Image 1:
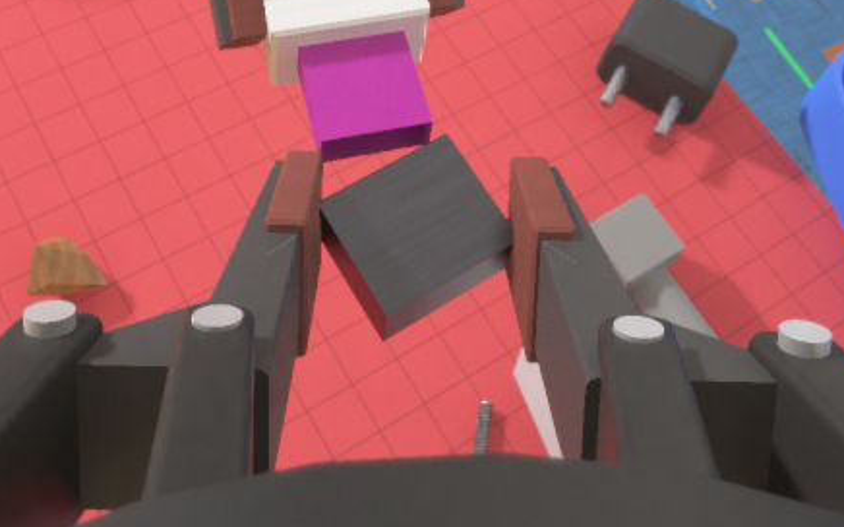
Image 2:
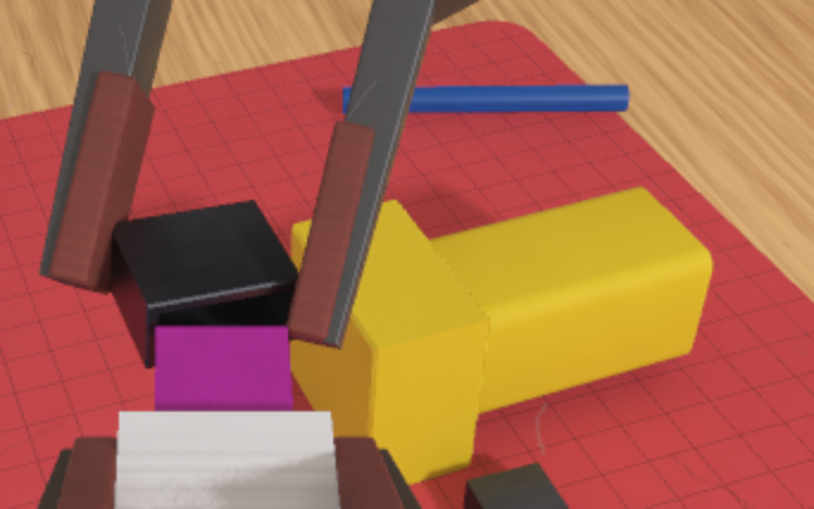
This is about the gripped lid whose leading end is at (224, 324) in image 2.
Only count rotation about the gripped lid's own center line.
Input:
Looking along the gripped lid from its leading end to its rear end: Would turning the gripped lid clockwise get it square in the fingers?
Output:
Yes
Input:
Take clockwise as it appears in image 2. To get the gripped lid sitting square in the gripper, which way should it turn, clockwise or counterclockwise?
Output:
Clockwise
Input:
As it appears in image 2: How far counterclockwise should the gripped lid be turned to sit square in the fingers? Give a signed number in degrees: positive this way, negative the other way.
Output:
-3
